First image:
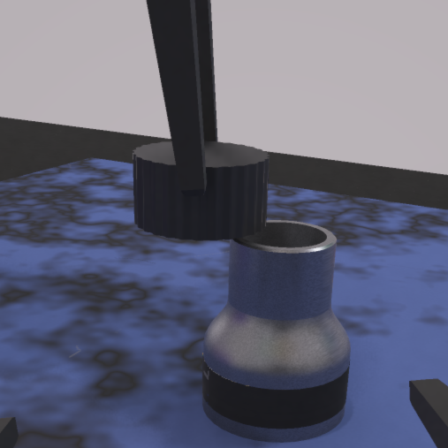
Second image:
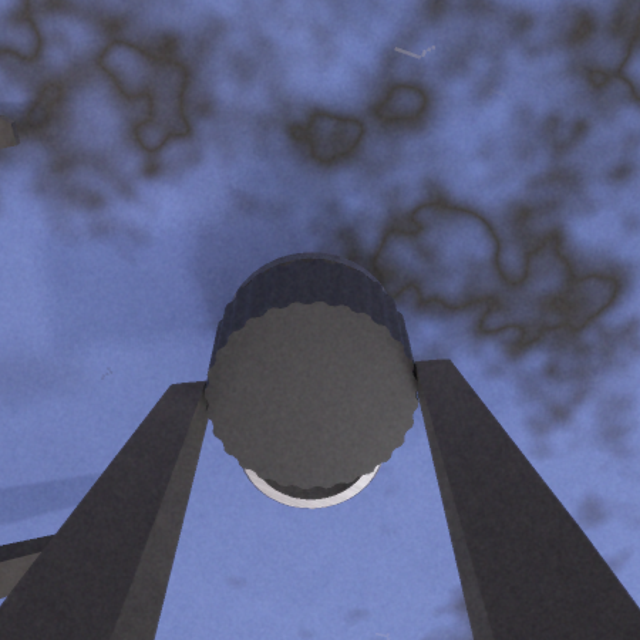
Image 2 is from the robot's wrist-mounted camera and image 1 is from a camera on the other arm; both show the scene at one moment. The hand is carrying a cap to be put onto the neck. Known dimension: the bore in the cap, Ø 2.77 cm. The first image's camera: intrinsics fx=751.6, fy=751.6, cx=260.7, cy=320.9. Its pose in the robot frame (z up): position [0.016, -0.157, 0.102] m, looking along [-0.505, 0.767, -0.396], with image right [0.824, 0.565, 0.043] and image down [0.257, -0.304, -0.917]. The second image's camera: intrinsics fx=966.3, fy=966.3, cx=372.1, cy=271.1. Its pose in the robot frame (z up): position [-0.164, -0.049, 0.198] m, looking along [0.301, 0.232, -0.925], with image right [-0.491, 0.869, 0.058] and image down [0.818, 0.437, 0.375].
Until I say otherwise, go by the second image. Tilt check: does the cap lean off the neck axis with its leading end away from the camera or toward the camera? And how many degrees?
0.0 degrees
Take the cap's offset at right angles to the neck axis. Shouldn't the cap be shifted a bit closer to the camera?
No
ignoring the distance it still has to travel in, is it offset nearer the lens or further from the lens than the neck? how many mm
nearer the lens, 20.8 mm
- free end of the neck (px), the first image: (283, 234)
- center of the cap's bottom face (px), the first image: (200, 221)
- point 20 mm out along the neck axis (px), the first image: (287, 153)
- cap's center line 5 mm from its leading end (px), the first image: (200, 201)
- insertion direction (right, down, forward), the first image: [-0.04, 0.92, 0.40]
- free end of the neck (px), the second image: (311, 449)
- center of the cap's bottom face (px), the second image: (312, 349)
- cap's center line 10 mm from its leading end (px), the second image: (312, 377)
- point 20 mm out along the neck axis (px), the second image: (311, 516)
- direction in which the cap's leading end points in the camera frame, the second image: [-0.06, -0.38, 0.93]
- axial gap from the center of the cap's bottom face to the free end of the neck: 1.7 mm
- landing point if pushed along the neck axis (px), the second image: (312, 344)
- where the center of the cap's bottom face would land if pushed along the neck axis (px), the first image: (200, 228)
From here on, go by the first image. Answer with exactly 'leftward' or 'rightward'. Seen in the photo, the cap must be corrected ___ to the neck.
rightward
